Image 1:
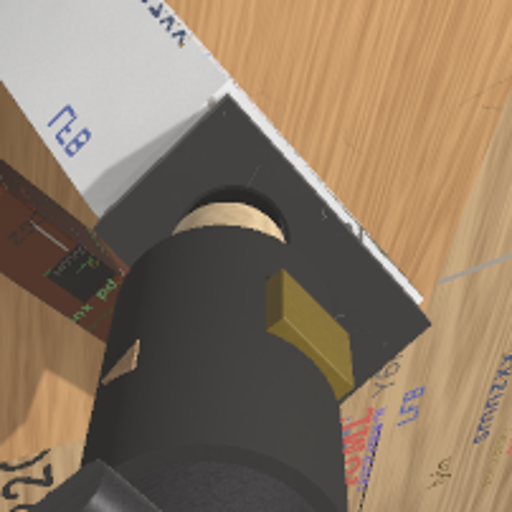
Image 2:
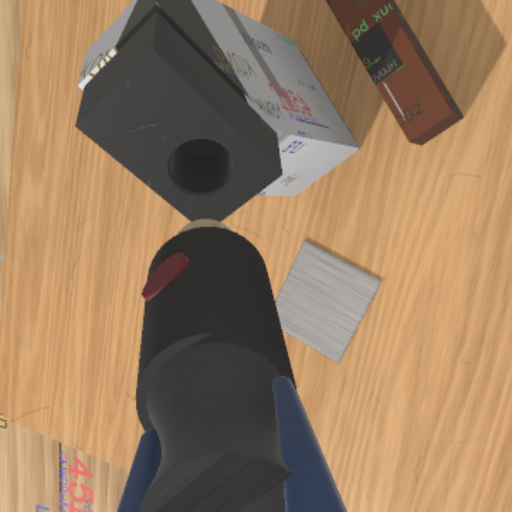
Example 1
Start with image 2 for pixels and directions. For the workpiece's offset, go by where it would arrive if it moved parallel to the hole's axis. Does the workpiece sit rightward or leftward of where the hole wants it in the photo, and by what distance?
Rightward, 0.9 mm
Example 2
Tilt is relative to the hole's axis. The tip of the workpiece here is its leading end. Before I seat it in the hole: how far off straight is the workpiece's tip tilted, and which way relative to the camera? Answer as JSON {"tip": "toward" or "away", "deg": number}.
{"tip": "away", "deg": 17}
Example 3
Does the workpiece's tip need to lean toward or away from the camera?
It needs to lean toward the camera.
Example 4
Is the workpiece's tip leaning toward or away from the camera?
It's leaning away from the camera.
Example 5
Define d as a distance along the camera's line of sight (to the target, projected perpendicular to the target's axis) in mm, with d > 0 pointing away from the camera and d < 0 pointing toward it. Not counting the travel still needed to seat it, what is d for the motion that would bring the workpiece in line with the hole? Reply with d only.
-3.0
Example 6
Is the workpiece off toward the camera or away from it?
away
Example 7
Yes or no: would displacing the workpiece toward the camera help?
Yes
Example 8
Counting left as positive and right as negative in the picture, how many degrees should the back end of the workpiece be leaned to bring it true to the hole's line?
2°
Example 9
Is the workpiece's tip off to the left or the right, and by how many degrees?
The left, 2°
